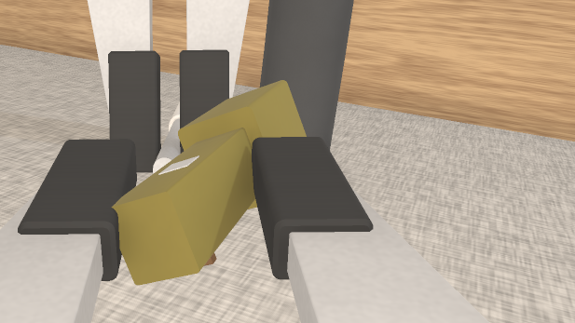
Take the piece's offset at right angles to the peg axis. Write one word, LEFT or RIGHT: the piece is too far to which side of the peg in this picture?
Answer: RIGHT
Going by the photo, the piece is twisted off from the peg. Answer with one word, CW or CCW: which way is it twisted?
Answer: CCW
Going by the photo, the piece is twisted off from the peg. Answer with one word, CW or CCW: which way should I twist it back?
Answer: CW
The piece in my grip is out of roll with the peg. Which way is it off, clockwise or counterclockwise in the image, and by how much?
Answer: Counterclockwise, by 21°.
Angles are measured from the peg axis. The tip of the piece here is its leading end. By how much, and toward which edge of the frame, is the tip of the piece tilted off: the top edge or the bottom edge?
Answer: 4° toward the top edge
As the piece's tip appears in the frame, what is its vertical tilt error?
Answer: Tip tilted up
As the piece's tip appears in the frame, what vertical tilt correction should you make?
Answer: Tip tilted down
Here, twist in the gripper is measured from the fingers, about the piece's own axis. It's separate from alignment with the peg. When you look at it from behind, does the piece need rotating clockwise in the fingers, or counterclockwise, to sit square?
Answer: clockwise
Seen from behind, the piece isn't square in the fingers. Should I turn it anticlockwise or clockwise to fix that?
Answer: clockwise
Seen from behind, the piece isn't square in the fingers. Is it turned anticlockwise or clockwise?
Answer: anticlockwise
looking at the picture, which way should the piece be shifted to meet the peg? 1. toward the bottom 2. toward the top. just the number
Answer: 1
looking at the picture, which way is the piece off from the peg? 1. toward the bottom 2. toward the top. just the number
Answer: 2
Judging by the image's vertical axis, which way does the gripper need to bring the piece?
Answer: Down
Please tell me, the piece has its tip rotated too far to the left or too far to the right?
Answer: Too far to the right.
